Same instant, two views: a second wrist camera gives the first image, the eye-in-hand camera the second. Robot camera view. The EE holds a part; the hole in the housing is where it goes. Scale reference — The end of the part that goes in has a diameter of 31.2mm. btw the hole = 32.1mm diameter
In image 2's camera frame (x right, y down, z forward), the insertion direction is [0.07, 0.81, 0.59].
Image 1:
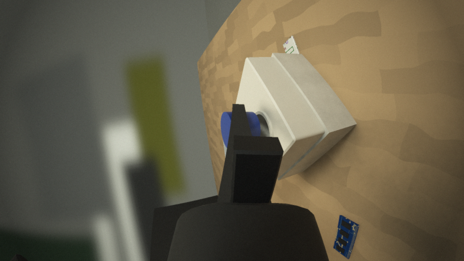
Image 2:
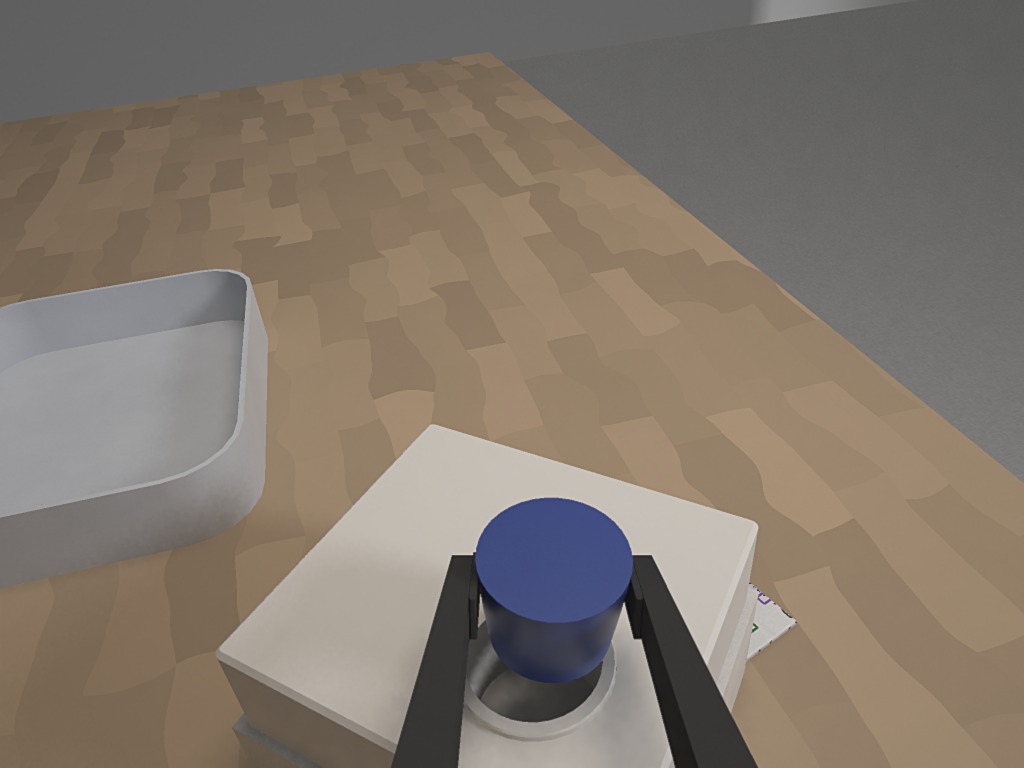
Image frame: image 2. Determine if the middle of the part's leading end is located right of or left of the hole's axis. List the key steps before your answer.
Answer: Leading end at (550, 626), hole at (533, 657)
Gap along the axis ≈ 7.2 mm
Pushed straight in, it lands at (551, 645)
Its miss has a component of 18.8 px right
Scale that way ≈ 4.26 px/mm
Offset = 18.8 / 4.26 = 4.4 mm
=> right
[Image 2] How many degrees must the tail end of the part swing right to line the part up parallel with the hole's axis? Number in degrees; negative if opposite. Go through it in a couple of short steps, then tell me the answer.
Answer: Leading end at (550, 626)
20 mm back along its center line: (553, 571)
If it were straight, that would be at (546, 568)
The difference has a component of 6.6 px right
At about 4.65 px/mm, that's 6.6 / 4.65 = 1.4 mm
Its tail end leans asin(1.4 / 20) = 4° that way, so its leading end points left
=> -4
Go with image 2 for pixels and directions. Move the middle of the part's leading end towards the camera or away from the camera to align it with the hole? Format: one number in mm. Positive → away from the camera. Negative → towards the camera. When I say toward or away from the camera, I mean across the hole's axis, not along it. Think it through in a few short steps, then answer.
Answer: Image 2: leading end at (550, 626), hole at (533, 657)
Image 1: leading end at (252, 127), hole at (261, 131)
Let g be the gap along the axis, d the offset away from image 2's camera, and s the offset to the right in image 2
s ≈ 4.4 mm
In image 2 it looks 6.3 mm out along the axis: 0.56 g + 0.83 d - 0.02 s = 6.3
In image 1 it looks 6.6 mm out along the axis: 0.91 g + 0.37 d - 0.22 s = 6.6
Solving: g = 7.1 mm, d = 2.9 mm
=> -2.9
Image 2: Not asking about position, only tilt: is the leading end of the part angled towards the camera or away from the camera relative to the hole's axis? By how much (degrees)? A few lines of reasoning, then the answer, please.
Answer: If it were straight, the part would be seen about 36° from end-on
It's seen about 34° from end-on
Its tail end leans 36 - 34 = 2° towards the camera, so its leading end points away from the camera
=> away, 2°
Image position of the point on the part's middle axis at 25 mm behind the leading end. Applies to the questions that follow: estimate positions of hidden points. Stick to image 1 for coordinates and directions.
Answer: (226, 130)
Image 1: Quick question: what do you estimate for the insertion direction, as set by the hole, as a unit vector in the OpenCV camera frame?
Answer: [0.94, -0.18, 0.27]
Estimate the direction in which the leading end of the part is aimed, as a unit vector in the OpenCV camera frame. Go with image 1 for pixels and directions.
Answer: [0.93, -0.14, 0.34]
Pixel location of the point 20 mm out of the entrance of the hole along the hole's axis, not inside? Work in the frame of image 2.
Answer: (528, 602)
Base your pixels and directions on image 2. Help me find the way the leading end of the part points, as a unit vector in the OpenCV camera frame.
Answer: [0.00, 0.79, 0.62]
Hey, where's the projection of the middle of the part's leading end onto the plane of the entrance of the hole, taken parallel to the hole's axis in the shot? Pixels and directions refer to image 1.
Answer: (259, 125)
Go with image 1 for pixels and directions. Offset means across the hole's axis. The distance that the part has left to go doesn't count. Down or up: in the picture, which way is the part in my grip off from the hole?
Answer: up
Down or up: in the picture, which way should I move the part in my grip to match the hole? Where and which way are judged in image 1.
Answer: down
